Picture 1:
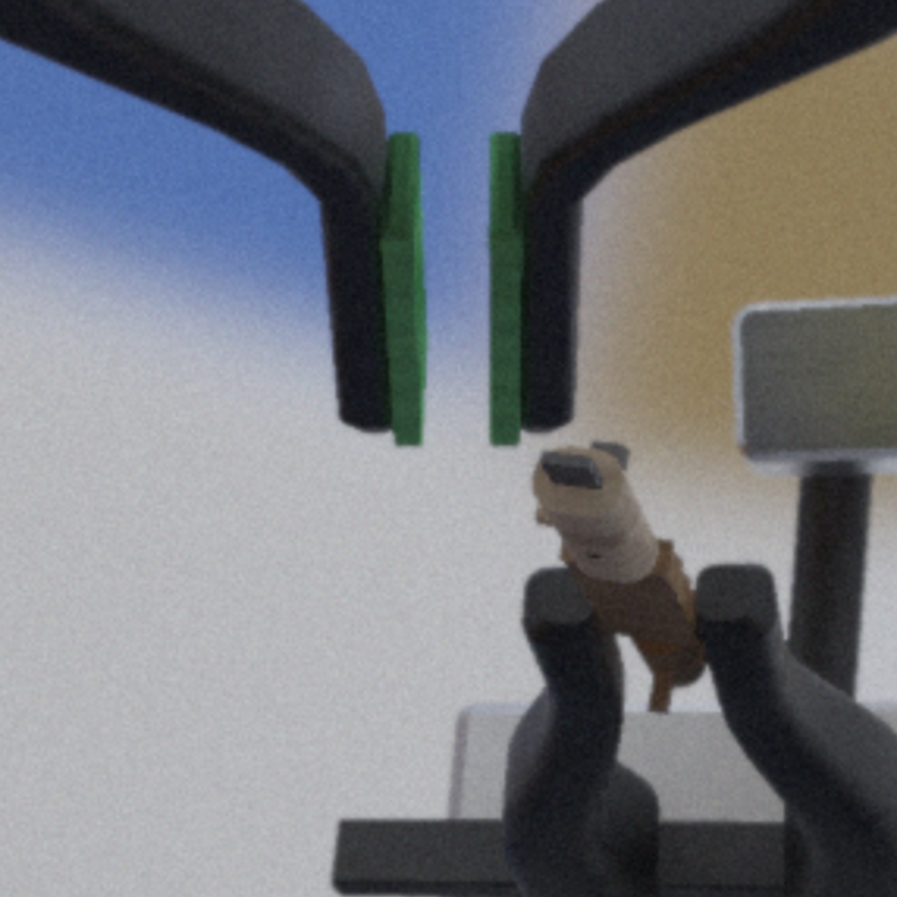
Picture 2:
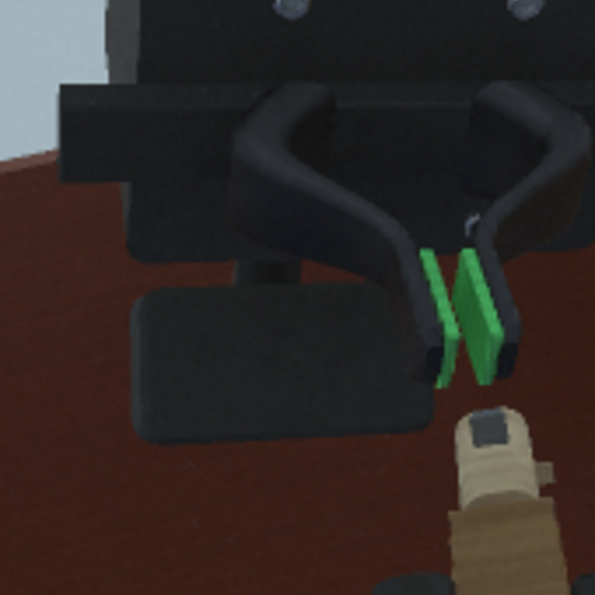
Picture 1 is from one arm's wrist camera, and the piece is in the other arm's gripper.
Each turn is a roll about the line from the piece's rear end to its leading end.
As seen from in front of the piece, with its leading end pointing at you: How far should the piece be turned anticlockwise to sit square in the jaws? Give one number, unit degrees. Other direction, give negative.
10

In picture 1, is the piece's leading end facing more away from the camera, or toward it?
toward

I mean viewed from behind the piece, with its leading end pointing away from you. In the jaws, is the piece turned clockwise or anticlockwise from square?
anticlockwise

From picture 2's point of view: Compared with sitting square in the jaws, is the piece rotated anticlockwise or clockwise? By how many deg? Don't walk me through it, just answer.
10° anticlockwise
